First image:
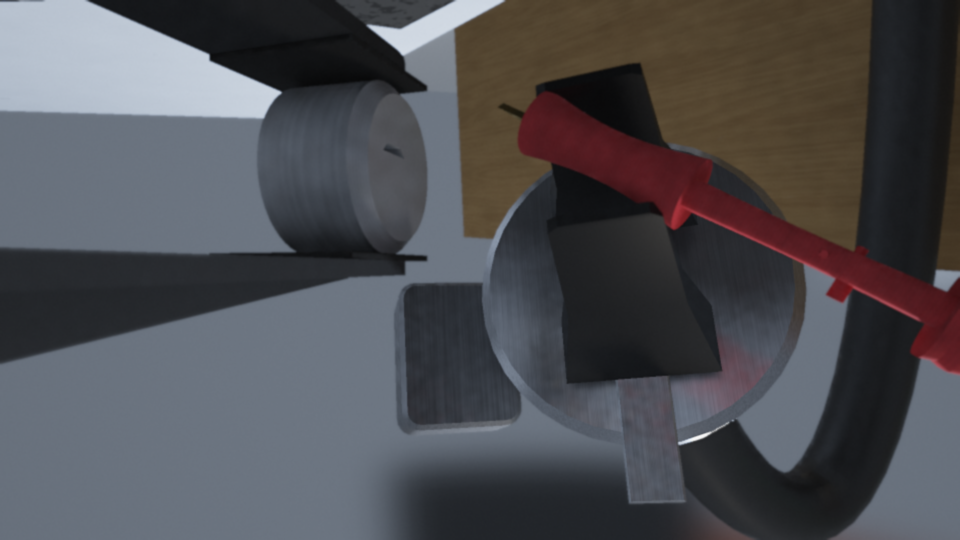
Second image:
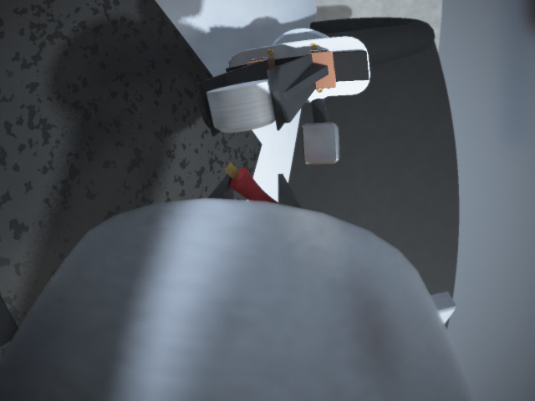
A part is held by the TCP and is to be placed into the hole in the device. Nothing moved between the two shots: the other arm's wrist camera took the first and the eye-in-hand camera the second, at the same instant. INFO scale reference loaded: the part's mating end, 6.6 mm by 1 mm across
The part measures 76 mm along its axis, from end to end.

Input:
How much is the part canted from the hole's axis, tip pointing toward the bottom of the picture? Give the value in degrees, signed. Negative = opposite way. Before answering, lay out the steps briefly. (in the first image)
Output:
Tip at (507, 109)
50 mm back along its center line: (830, 259)
If it were straight, that would be at (871, 81)
The difference has a component of 165.6 px toward the bottom of the picture
At about 7.96 px/mm, that's 165.6 / 7.96 = 20.8 mm
Its tail end leans asin(20.8 / 50) = 25° that way, so its tip points toward the top of the picture
=> -25
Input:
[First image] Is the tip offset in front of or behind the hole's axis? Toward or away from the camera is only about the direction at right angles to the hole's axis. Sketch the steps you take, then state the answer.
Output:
The first image: tip at (507, 109), hole at (394, 150)
The second image: tip at (226, 166), hole at (244, 123)
Let g be the gap along the axis, d the offset away from the first image's camera, and s the offset downward in the first image
s ≈ -4.8 mm
In the first image it looks 18.2 mm out along the axis: 0.91 g + 0.41 d + 0.01 s = 18.2
In the second image it looks -10.6 mm across the axis (right is positive): -0.61 d + 0.79 s = -10.6
Solving: g = 15.0 mm, d = 11.2 mm
=> behind
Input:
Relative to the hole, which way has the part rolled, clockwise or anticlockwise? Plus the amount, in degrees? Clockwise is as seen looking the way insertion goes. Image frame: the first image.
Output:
anticlockwise, 1°
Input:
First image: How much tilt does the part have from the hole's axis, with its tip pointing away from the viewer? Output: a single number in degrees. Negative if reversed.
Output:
20
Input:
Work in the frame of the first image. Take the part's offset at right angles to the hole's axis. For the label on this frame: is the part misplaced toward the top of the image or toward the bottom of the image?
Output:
Top
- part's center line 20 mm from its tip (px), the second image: (259, 198)
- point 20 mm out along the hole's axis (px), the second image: (253, 167)
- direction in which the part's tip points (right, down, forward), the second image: [-0.65, -0.65, -0.40]
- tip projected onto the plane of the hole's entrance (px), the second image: (218, 131)
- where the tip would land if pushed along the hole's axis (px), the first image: (418, 116)
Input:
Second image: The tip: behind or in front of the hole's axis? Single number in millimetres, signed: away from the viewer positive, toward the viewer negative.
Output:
-5.3
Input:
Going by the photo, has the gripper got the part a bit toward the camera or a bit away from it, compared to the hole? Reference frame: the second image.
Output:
A bit toward the camera, 5.3 mm.
